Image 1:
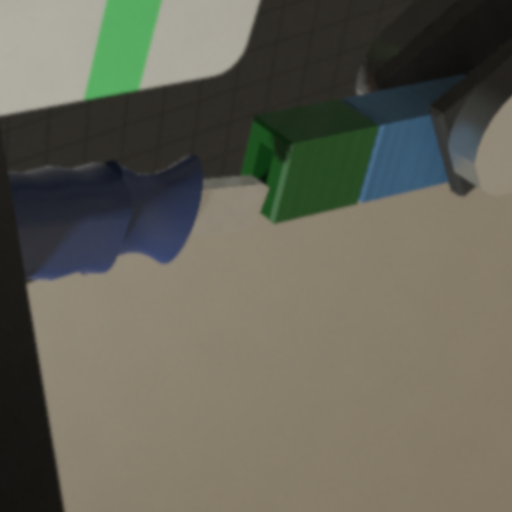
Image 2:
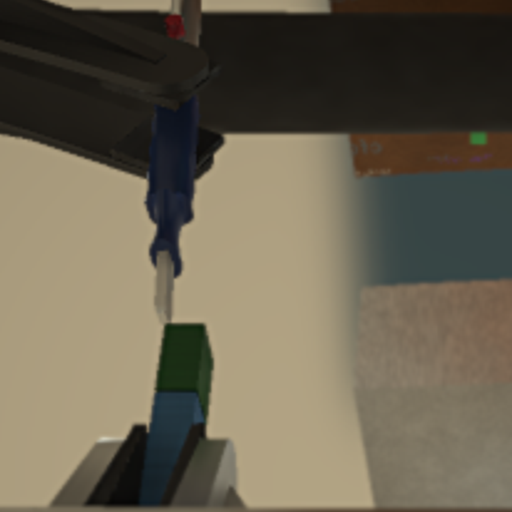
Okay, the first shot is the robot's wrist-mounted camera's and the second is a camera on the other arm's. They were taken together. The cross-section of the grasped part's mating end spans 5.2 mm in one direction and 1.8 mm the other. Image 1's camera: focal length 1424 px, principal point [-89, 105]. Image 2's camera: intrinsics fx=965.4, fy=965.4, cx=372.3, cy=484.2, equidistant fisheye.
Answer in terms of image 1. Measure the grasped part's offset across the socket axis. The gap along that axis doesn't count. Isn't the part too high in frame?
No
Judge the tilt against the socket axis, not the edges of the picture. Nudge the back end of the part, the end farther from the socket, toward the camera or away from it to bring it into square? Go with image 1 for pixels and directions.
Away from it
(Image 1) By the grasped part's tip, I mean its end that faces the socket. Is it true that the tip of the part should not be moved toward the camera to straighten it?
No
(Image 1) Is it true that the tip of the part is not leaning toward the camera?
Yes
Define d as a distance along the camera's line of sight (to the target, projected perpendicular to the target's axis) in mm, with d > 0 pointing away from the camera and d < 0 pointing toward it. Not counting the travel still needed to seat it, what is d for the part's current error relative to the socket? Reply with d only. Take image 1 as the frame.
-4
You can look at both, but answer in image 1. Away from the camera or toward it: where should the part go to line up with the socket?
Away from it
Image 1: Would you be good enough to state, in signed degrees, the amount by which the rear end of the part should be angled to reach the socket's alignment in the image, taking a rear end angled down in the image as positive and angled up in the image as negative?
+5.0°
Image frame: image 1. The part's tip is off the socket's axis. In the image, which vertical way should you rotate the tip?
Up
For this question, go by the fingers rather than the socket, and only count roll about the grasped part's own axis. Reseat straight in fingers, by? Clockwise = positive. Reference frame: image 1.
-5.2°
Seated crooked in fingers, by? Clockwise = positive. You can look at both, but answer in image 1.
+5.2°
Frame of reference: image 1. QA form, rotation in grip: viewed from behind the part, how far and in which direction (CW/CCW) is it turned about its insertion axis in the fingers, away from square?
5.2° CW
